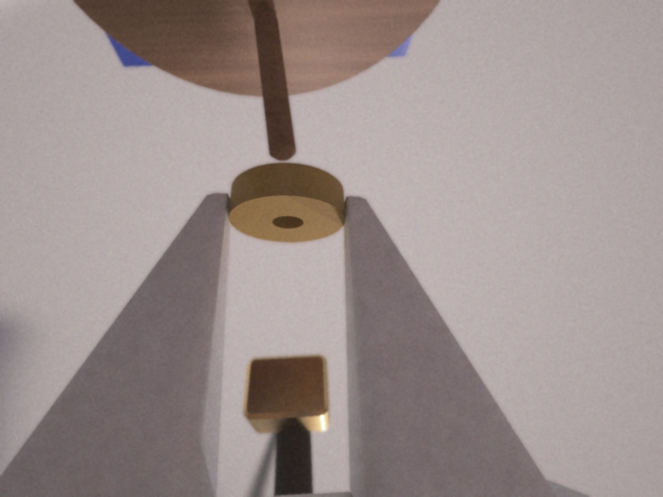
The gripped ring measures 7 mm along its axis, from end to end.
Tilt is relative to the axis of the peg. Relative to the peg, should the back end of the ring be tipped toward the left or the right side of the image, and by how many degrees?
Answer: Toward the right side, 7.3 degrees

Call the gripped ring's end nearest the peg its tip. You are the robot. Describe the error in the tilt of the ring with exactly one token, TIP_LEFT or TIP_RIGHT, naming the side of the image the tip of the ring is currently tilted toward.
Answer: TIP_RIGHT

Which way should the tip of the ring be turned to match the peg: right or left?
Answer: Left
